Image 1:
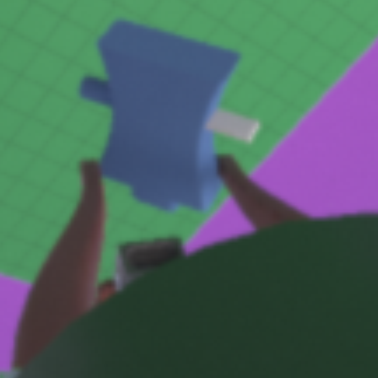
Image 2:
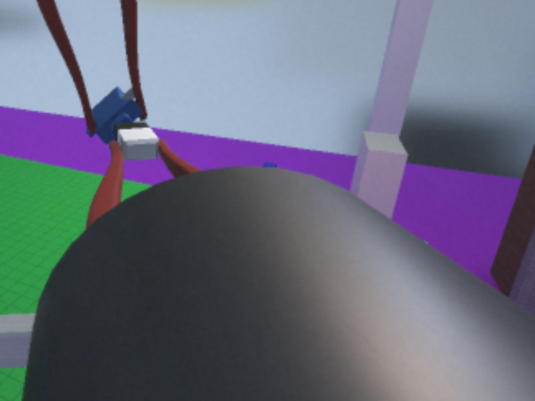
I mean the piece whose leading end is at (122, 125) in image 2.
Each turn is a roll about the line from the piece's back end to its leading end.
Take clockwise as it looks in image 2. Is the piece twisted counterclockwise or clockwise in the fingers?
counterclockwise
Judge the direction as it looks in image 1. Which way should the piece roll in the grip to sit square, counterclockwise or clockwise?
counterclockwise
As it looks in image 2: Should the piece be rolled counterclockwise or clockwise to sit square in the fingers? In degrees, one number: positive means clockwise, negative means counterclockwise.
31
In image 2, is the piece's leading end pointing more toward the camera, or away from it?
toward
